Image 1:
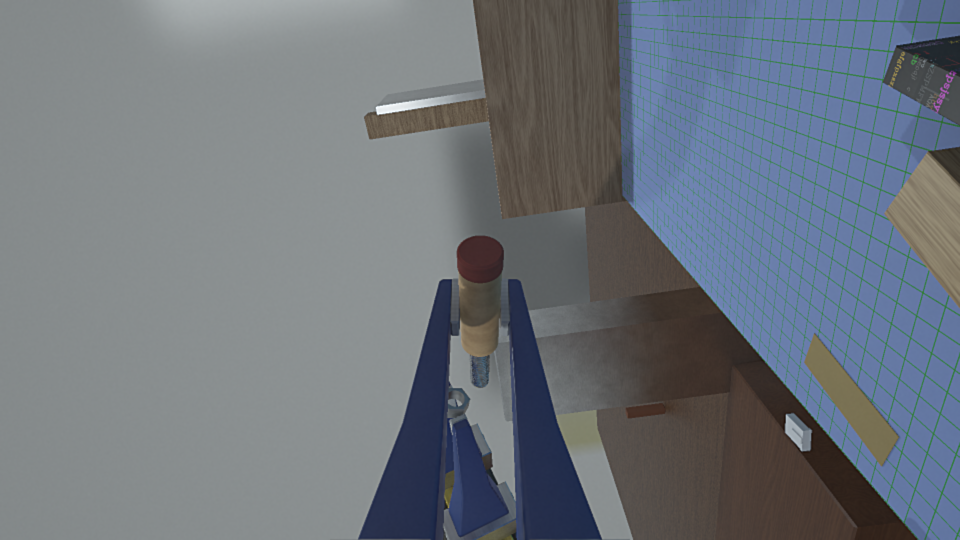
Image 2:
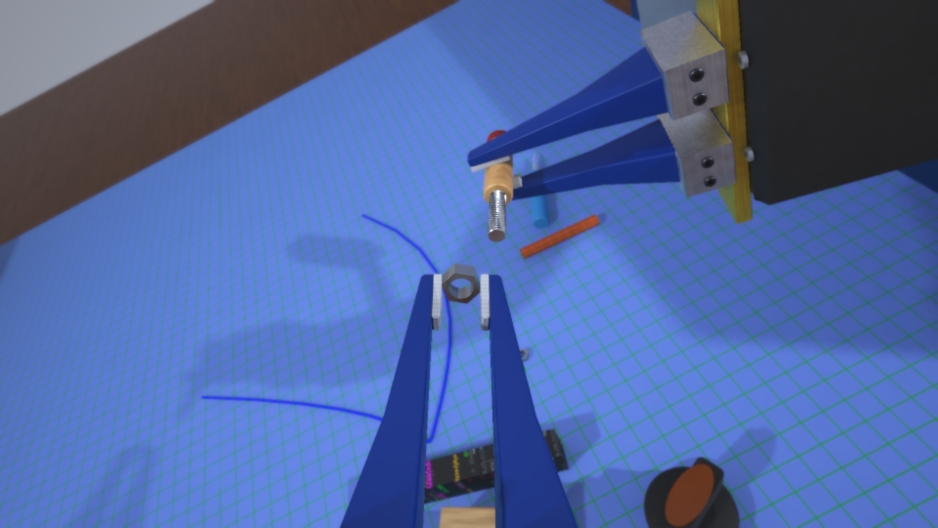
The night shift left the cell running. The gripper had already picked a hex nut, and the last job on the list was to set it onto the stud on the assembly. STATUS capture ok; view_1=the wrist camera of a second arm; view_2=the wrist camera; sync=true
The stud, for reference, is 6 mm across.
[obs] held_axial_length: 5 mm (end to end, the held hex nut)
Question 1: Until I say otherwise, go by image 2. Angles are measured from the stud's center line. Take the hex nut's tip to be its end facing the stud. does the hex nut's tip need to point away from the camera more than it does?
no
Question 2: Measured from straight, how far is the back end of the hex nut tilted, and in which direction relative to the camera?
11°, toward the camera
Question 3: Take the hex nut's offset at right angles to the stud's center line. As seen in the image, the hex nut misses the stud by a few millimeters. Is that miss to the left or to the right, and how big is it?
To the left, 10 mm
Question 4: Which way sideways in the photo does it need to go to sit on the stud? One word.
right
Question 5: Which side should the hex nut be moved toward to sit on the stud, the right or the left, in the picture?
right
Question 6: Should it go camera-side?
No.
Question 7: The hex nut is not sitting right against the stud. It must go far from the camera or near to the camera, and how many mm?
Far from the camera, by 5 mm.
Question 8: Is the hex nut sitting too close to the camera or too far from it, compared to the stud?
Too close
